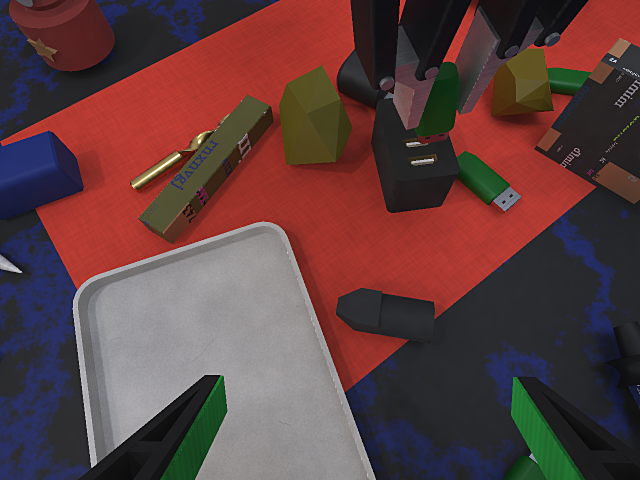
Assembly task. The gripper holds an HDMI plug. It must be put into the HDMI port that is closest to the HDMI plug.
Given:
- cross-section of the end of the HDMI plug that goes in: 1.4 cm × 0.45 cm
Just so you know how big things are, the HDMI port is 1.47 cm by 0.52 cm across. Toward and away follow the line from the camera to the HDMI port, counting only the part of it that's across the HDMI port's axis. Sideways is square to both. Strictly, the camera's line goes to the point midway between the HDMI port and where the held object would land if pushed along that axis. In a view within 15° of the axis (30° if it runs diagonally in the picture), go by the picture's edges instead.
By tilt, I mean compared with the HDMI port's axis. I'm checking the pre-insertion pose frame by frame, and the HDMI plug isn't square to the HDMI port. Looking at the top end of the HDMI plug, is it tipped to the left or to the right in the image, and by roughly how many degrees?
To the left, about 9°

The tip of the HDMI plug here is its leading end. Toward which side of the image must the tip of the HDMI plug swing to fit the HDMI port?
Left

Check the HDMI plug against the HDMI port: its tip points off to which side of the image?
Right

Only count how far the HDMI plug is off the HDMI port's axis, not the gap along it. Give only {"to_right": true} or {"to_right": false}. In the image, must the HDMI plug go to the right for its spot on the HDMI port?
{"to_right": false}

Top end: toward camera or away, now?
toward

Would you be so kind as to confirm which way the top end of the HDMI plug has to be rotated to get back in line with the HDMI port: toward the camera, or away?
Away

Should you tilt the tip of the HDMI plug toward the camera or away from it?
toward

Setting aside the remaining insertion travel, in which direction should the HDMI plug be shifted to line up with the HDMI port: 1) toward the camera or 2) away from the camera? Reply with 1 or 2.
2
